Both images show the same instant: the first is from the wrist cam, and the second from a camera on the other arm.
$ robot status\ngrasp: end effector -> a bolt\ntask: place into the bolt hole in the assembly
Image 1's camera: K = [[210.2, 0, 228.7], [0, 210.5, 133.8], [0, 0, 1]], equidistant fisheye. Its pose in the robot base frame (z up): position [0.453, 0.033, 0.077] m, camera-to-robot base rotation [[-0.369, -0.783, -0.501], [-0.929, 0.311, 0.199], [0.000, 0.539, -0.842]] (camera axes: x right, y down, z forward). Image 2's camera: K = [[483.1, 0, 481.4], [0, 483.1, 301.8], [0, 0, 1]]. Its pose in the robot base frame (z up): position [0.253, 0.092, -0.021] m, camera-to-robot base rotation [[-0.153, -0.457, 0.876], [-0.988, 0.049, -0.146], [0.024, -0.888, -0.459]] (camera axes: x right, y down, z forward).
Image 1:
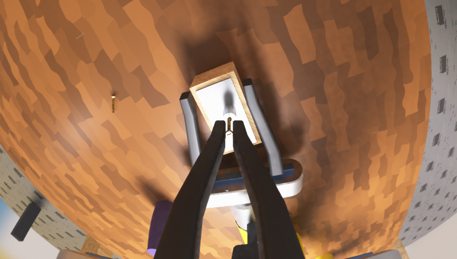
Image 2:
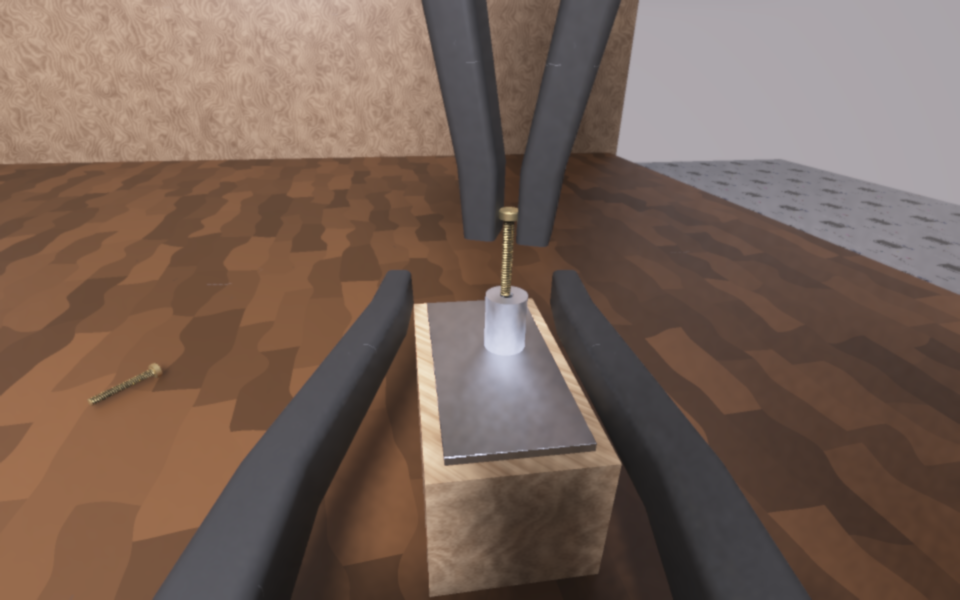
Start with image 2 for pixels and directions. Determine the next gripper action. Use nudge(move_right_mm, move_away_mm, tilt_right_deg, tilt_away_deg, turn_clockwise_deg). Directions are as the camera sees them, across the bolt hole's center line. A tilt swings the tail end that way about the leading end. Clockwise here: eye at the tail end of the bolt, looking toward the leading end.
nudge(0.4, -0.3, 0, 0, 0)
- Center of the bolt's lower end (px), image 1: [229, 119]
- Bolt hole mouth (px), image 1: [229, 119]
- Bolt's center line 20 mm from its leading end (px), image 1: [229, 131]
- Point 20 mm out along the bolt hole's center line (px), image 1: [229, 131]
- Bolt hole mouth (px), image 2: [506, 294]
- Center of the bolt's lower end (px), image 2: [505, 293]
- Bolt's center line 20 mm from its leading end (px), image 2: [509, 225]
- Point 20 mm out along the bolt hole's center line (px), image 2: [510, 226]
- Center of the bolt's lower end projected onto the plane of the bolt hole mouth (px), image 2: [505, 294]
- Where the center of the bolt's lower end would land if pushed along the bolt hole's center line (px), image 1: [229, 118]
